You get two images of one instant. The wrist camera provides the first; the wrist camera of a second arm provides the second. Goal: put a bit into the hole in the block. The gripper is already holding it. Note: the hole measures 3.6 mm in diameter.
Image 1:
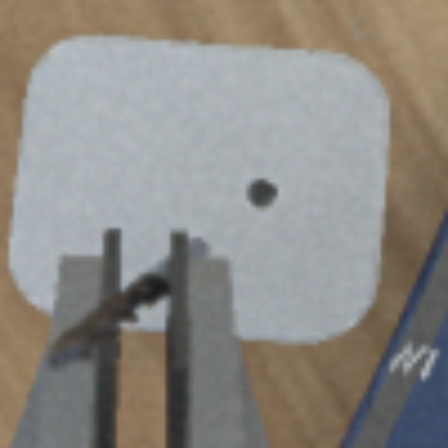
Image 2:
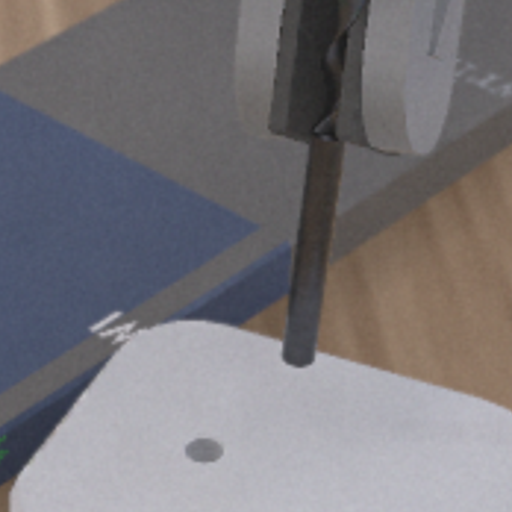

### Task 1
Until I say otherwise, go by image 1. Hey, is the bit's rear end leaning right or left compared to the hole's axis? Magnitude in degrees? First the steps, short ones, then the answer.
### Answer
Leading end at (195, 250)
50 mm back along its center line: (86, 339)
If it were straight, that would be at (132, 344)
The difference has a component of 46.0 px left
At about 13.64 px/mm, that's 46.0 / 13.64 = 3.4 mm
Its rear end leans asin(3.4 / 50) = 4° that way, so its leading end points right
So: 4 degrees left
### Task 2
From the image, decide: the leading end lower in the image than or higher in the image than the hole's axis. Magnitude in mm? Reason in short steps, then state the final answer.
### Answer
Leading end at (195, 250), hole at (261, 193)
Gap along the axis ≈ 8.1 mm
Pushed straight in, it lands at (202, 240)
Its miss has a component of 45.9 px down in the image
Scale that way ≈ 7.95 px/mm
Offset = 45.9 / 7.95 = 5.8 mm
So: 5.8 mm lower
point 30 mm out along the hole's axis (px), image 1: (247, 227)
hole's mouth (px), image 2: (204, 448)
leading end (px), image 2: (297, 359)
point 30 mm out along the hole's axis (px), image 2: (211, 178)
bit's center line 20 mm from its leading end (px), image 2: (322, 180)
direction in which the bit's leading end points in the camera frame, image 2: [-0.03, 0.77, 0.64]
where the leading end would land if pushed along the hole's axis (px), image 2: (294, 427)
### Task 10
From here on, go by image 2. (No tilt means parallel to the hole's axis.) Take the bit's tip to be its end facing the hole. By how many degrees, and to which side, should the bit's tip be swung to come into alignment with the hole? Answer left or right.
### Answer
4 degrees, right
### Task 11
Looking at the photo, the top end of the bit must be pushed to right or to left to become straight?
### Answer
left
